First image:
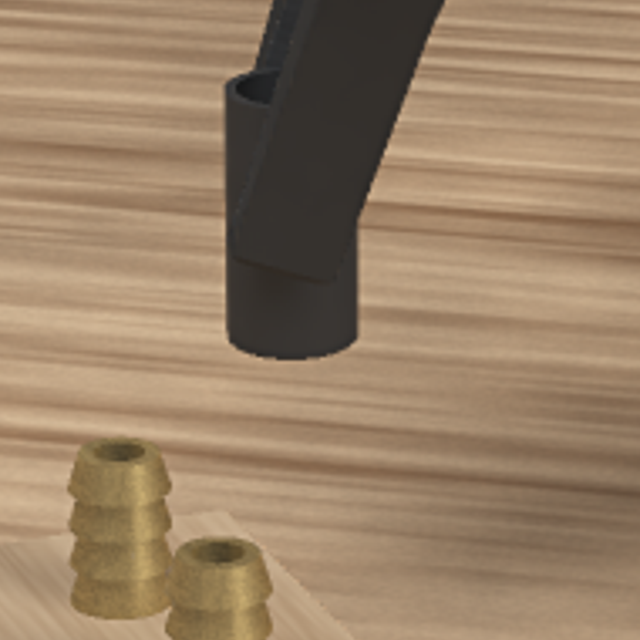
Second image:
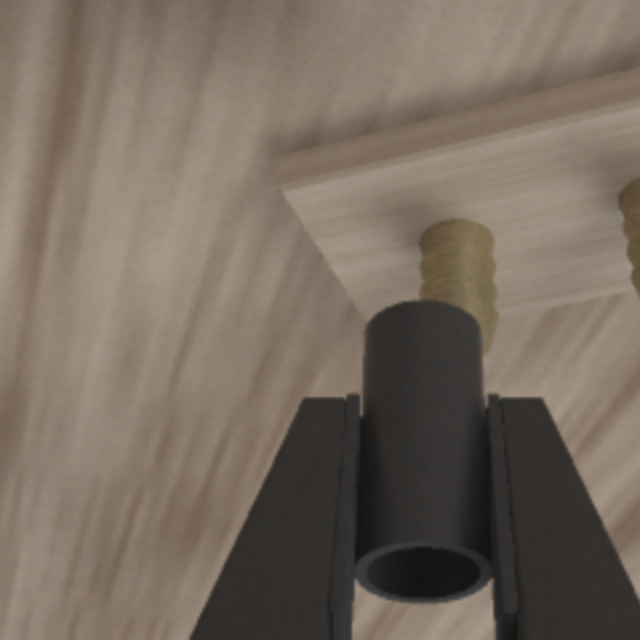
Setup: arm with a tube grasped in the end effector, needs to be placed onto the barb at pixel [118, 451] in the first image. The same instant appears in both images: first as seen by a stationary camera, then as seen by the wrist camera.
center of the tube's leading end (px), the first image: [292, 337]
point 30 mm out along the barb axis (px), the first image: [112, 157]
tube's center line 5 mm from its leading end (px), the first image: [292, 289]
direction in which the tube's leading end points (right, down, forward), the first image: [0.03, 0.92, 0.40]
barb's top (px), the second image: [459, 344]
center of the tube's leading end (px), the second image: [423, 332]
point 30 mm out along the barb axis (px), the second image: [467, 597]
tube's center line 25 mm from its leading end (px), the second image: [423, 569]
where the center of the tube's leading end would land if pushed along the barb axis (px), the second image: [422, 259]
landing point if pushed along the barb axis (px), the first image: [293, 431]
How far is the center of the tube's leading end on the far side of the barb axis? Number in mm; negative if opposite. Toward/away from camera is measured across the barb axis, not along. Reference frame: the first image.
4.8
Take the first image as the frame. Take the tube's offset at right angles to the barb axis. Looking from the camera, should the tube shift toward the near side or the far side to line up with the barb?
Near side
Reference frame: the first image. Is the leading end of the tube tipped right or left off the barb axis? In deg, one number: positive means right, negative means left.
0
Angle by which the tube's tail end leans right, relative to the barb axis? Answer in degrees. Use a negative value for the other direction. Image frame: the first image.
0
